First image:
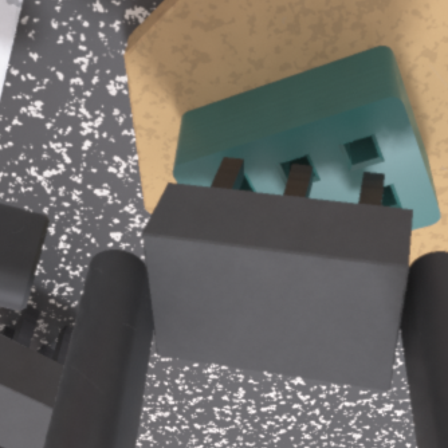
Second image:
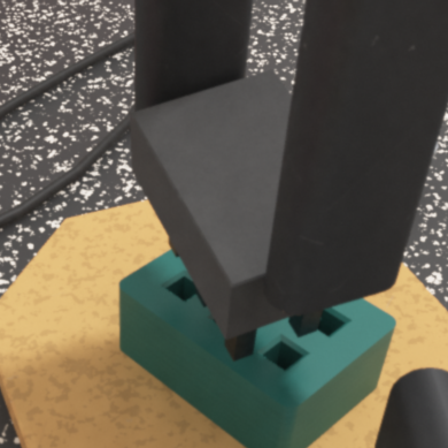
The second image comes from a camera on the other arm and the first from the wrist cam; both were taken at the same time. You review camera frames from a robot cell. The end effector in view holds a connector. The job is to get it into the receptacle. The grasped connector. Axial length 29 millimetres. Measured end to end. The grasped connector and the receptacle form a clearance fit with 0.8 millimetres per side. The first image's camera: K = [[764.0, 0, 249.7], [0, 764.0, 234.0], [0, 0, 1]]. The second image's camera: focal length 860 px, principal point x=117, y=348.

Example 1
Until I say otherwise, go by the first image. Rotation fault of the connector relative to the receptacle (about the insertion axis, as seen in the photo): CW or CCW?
CW
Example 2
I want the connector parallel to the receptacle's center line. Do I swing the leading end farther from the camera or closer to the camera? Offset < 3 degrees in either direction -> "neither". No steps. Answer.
Closer
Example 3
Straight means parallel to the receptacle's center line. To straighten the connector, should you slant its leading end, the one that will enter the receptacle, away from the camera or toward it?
toward
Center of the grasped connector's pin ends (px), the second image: x=239, y=285
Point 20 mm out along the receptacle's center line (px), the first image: x=312, y=274
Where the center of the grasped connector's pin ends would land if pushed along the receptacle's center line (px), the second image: x=236, y=314
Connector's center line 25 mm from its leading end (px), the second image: x=251, y=186
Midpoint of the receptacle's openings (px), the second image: x=254, y=302
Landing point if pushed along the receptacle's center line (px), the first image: x=300, y=177
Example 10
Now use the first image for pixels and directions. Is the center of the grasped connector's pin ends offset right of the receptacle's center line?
No
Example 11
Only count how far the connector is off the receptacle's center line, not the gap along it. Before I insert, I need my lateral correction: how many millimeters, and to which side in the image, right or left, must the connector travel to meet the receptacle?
1.4 mm, right
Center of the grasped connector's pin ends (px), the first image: x=301, y=202
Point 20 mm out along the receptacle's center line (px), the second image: x=266, y=214
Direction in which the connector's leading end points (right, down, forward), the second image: [0.05, 0.54, 0.84]
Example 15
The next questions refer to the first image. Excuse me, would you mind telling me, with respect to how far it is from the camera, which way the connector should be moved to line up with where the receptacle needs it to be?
Farther from the camera
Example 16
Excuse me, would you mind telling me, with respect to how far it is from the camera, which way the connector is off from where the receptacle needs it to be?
Too near the camera
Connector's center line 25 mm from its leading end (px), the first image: x=275, y=297
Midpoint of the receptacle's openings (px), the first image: x=309, y=195
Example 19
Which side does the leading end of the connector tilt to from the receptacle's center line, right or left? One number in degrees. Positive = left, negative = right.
-10
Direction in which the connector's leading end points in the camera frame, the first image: [0.21, -0.60, 0.77]
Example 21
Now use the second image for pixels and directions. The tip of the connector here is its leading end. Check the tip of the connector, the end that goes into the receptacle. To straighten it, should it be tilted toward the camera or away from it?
Toward the camera
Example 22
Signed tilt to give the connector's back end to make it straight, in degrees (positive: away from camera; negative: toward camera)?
+12°
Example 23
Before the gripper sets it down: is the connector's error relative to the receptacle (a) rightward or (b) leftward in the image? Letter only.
b
